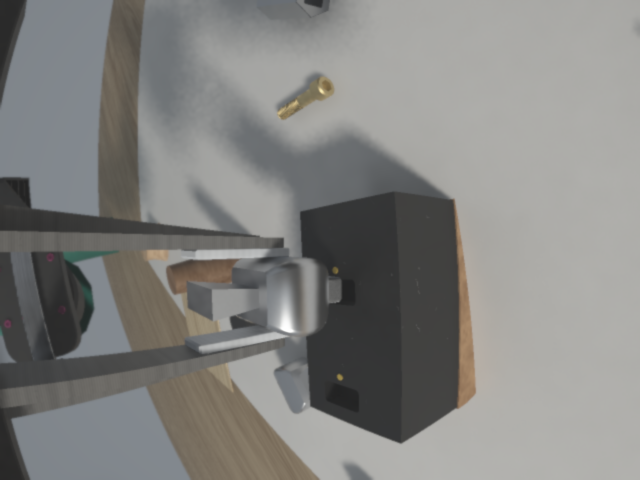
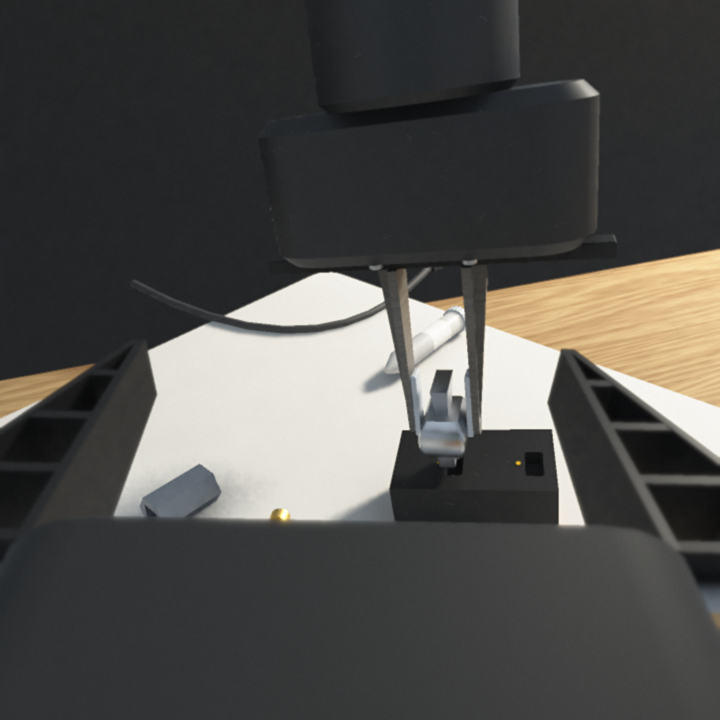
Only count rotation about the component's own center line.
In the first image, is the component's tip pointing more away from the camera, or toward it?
away
